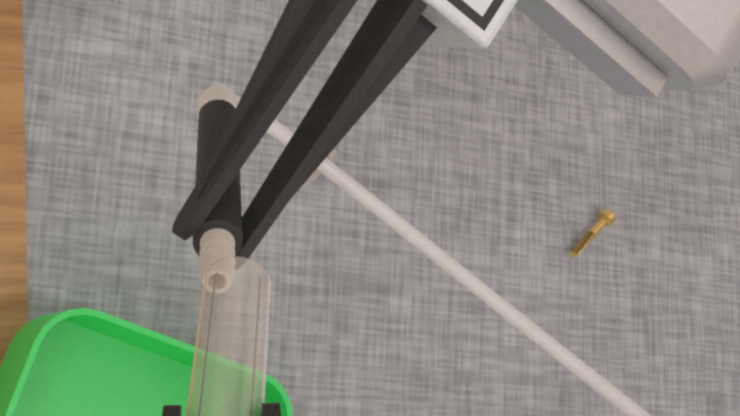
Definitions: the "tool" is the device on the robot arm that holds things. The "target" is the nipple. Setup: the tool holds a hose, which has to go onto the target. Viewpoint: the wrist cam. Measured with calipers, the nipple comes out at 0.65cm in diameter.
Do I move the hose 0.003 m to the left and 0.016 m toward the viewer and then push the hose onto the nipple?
No. That move goes the wrong way. Tilt the hose's back end 4.4° to the right and 8.8° toward the viewer, pivoting on its leading end. Shift the hose 0.003 m to the left and 0.016 m away from the viewer. Then guide it straight on.

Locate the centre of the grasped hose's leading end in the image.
[237, 280]

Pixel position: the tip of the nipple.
[217, 281]

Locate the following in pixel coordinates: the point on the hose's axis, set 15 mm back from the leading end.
[230, 356]

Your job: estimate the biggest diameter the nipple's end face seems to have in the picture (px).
29

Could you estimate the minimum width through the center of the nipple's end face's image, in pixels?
24

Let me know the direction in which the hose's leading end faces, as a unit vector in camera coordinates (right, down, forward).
[0.00, -0.57, 0.82]

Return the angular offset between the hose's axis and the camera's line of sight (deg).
43.0

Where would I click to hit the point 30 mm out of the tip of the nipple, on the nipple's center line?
[216, 395]

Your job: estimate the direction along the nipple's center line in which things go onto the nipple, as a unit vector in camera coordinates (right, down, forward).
[-0.08, -0.44, 0.90]

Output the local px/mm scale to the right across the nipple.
5.7

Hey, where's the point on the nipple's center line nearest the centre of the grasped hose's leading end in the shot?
[216, 369]

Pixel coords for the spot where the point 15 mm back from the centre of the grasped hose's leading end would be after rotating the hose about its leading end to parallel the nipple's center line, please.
[239, 343]

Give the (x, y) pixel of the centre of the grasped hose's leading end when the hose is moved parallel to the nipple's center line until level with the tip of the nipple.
[235, 199]
